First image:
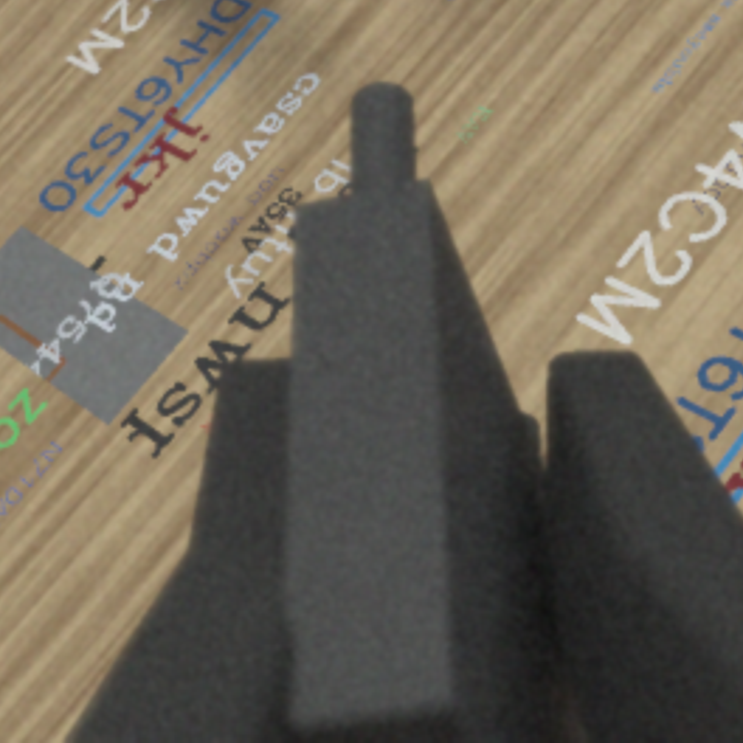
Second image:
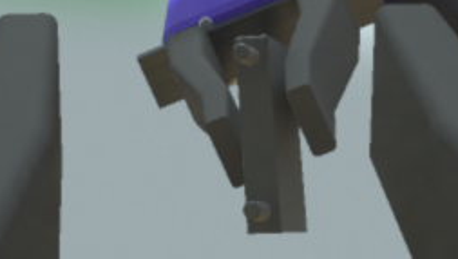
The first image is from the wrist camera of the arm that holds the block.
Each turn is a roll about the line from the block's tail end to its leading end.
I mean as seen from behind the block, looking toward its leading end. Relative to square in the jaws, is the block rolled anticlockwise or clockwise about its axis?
Anticlockwise
